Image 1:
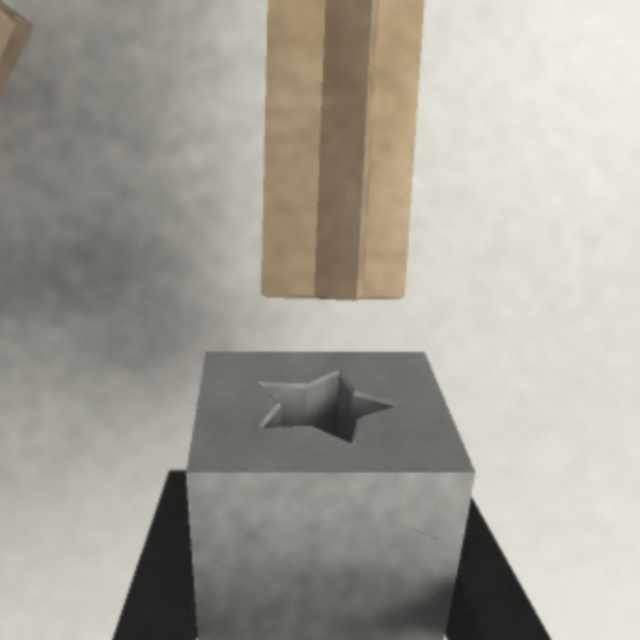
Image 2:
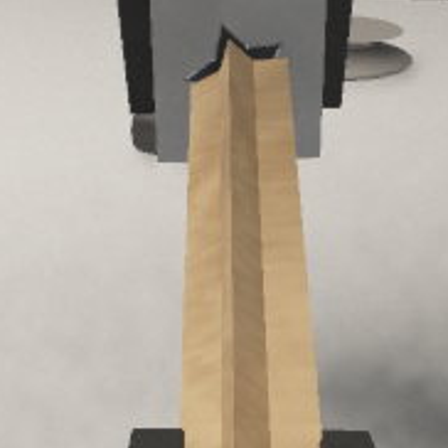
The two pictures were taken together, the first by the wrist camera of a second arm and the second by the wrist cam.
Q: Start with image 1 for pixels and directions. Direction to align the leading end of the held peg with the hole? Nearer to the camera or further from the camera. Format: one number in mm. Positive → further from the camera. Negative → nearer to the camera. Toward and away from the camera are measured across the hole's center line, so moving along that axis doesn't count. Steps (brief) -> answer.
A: Leading end at x=326, y=297, hole at x=321, y=403
Gap along the axis ≈ 14.0 mm
Pushed straight in, it lands at x=320, y=409
Its miss has a component of 5.6 px nearer to the camera
Scale that way ≈ 4.1 px/mm
Offset = 5.6 / 4.1 = 1.4 mm
Answer: 1.4
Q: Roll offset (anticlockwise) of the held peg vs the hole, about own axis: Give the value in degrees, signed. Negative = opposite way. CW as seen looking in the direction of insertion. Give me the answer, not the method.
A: -2
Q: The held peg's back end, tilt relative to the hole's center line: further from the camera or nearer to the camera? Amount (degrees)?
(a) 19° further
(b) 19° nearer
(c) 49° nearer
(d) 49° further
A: a
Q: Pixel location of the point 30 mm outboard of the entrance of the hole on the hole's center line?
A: x=334, y=138
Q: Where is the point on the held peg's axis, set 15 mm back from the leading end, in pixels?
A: x=332, y=151
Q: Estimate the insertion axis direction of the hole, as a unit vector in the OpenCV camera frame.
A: [0.00, 0.84, 0.54]
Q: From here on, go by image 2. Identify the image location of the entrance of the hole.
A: x=238, y=77
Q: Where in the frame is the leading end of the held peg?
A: x=242, y=85
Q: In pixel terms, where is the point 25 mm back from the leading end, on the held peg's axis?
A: x=245, y=175
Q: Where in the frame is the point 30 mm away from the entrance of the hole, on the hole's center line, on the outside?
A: x=246, y=115
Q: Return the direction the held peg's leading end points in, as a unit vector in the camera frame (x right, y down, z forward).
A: [0.02, -0.76, 0.65]
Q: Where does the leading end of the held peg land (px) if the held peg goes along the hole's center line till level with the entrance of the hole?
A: x=239, y=69
